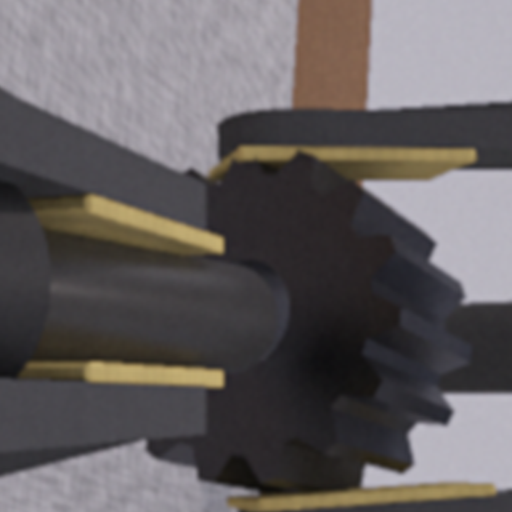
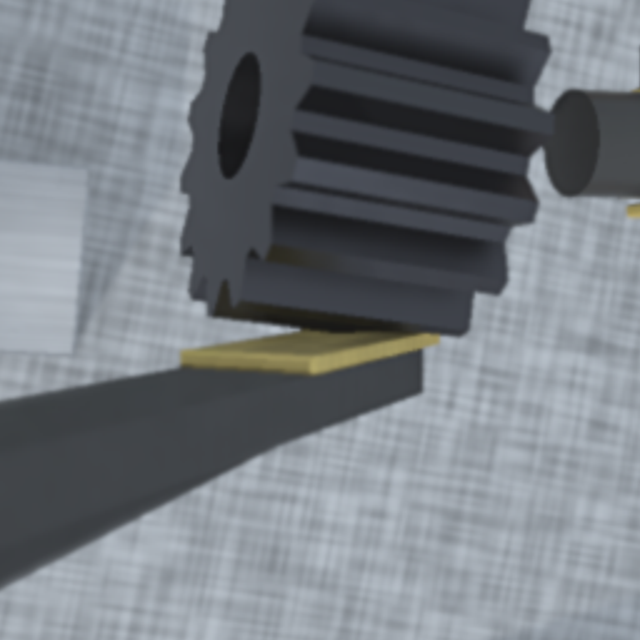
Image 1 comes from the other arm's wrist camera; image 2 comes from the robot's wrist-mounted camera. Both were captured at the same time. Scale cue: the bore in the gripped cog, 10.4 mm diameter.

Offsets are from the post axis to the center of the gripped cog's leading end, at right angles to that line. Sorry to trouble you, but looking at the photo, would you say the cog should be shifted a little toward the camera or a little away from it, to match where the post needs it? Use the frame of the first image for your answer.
toward
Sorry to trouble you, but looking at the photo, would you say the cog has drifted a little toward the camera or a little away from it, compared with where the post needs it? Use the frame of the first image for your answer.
away
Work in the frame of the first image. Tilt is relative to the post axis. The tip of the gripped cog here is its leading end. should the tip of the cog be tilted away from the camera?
no
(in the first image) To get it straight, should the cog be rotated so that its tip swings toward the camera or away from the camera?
Toward the camera
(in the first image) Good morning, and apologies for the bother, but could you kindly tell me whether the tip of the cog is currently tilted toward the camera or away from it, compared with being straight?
Away
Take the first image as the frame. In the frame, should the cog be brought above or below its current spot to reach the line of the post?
Below
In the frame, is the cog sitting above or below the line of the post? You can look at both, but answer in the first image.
Above
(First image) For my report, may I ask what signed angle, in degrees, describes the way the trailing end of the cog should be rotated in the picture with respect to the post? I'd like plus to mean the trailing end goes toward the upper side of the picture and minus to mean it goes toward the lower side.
+8°
